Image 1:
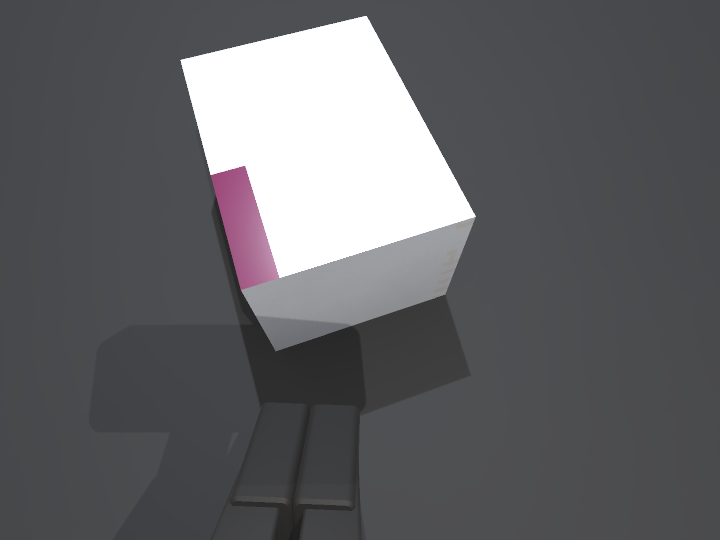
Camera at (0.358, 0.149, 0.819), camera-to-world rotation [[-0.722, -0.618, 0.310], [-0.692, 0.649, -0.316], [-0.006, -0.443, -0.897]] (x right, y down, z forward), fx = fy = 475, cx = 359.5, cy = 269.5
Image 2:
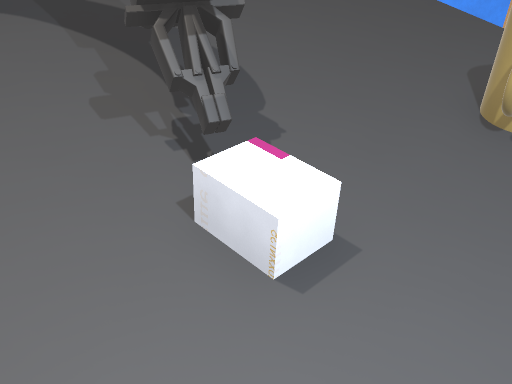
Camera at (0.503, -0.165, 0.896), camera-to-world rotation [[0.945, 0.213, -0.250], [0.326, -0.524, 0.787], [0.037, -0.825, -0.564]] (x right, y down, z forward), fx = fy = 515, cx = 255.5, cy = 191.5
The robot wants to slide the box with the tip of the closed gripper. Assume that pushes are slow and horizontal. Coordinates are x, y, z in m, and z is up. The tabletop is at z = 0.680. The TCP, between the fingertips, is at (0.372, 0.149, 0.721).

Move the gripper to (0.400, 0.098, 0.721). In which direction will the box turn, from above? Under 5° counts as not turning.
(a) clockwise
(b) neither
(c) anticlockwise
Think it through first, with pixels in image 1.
The push goes from (311, 448) to (381, 205).
In image 1, it goes mostly up.
The center of mass is at (320, 184). Projected to the push's height, it's at (315, 143).
The push's line passes right of the center of mass.
Pushing up, right of the center of mass, turns it counterclockwise.
Answer: c

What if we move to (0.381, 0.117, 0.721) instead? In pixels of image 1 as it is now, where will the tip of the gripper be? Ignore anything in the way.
(383, 307)

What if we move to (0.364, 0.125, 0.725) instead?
(422, 382)

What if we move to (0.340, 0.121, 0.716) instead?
(522, 460)

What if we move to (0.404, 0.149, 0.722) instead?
(205, 335)

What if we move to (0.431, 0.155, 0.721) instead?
(112, 280)
